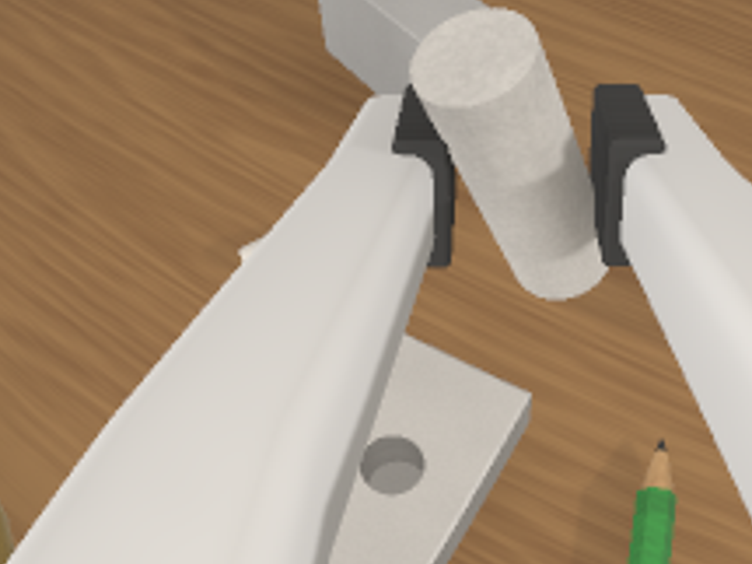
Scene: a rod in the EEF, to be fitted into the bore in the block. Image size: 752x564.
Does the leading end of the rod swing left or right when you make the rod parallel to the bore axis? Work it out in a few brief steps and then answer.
Leading end at (562, 254)
30 mm back along its center line: (494, 102)
If it were straight, that would be at (582, 88)
The difference has a component of 88.4 px left
At about 9.84 px/mm, that's 88.4 / 9.84 = 9.0 mm
Its upper end leans asin(9.0 / 30) = 17° that way, so its leading end points right
Final answer: left

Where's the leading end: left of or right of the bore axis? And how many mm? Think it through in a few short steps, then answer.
Leading end at (562, 254), bore at (392, 464)
Gap along the axis ≈ 83.2 mm
Pushed straight in, it lands at (532, 478)
Its miss has a component of 139.2 px right
Scale that way ≈ 4.94 px/mm
Offset = 139.2 / 4.94 = 28.2 mm
Final answer: right, 28.2 mm

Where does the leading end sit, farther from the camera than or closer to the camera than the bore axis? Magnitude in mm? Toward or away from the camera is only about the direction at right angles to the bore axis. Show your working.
Leading end at (562, 254), bore at (392, 464)
Gap along the axis ≈ 83.2 mm
Pushed straight in, it lands at (532, 478)
Its miss has a component of 20.1 px closer to the camera
Scale that way ≈ 4.5 px/mm
Offset = 20.1 / 4.5 = 4.5 mm
Final answer: closer, 4.5 mm
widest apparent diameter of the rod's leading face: 102 px
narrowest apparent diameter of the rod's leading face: 84 px
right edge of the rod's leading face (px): (612, 242)
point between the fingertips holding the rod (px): (522, 142)
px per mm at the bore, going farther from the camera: 4.5
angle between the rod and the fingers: 65°
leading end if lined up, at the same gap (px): (339, 235)
